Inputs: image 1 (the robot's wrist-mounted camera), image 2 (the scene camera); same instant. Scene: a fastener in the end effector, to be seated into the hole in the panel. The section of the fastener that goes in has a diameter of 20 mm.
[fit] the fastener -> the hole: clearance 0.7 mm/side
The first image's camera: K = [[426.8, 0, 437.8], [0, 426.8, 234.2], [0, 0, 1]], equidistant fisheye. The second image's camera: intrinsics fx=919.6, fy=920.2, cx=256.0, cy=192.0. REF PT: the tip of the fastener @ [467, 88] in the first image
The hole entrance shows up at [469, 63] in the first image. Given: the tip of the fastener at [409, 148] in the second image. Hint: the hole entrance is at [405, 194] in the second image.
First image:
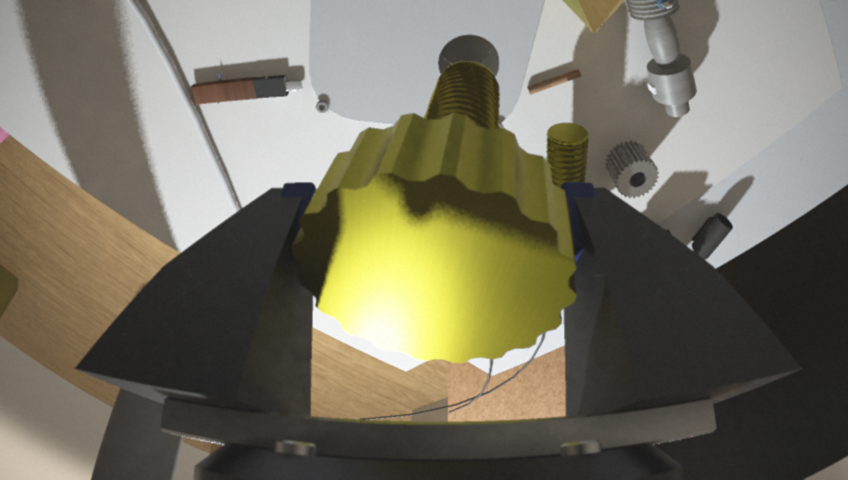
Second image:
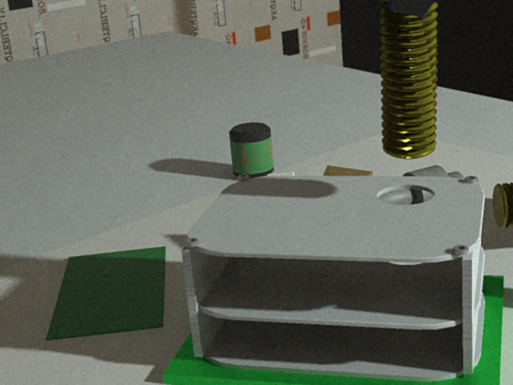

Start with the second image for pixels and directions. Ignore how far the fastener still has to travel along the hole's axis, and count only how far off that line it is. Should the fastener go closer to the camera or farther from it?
Farther

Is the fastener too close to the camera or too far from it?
Too close

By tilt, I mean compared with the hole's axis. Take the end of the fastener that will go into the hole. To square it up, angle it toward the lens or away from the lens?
Toward the lens

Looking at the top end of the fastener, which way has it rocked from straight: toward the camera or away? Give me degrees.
Toward the camera, 8°
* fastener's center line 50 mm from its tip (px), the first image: [449, 185]
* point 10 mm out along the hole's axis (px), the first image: [471, 73]
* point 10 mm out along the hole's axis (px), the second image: [404, 169]
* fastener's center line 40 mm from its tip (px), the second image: [408, 43]
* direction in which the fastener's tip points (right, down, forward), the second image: [0.08, 0.88, 0.47]
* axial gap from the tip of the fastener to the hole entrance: 18.6 mm
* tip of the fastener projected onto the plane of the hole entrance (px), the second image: [410, 195]
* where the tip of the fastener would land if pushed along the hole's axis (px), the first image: [464, 67]
